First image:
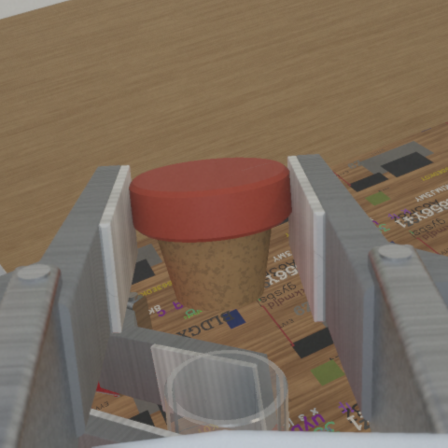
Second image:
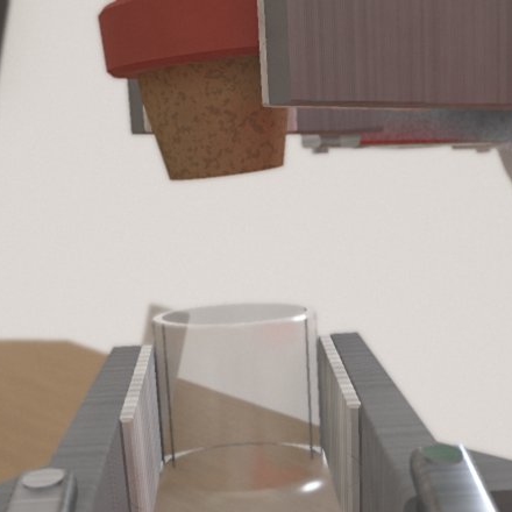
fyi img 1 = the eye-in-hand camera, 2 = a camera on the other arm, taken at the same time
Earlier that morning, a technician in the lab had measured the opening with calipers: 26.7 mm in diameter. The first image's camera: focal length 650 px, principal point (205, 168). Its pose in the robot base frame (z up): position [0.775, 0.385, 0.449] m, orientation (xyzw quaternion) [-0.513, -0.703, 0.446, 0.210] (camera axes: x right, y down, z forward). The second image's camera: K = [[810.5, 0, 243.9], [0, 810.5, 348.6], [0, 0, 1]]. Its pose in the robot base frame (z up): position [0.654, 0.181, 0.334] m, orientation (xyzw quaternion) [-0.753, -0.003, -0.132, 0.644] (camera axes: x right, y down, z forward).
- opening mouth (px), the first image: (225, 383)
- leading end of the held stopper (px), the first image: (220, 292)
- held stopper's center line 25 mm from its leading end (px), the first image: (209, 189)
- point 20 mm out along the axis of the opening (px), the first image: (221, 312)
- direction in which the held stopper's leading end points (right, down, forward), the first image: [0.10, 0.98, 0.19]
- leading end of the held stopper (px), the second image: (226, 172)
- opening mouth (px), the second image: (234, 312)
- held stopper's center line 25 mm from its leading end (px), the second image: (207, 23)
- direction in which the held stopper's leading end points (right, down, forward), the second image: [0.12, 0.95, 0.27]
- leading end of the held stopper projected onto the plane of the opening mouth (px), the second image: (234, 312)
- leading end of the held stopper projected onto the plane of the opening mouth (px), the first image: (225, 384)

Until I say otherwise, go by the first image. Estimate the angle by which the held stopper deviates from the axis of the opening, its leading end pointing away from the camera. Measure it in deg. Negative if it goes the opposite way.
-6

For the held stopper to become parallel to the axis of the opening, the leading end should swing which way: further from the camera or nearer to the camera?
further

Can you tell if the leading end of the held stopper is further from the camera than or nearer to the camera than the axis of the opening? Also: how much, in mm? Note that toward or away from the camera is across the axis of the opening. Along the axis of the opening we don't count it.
nearer, 0.1 mm

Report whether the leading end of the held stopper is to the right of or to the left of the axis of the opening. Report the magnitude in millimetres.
left, 0.1 mm

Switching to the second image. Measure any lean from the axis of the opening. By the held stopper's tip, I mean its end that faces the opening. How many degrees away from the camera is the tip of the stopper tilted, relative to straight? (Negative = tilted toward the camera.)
5°
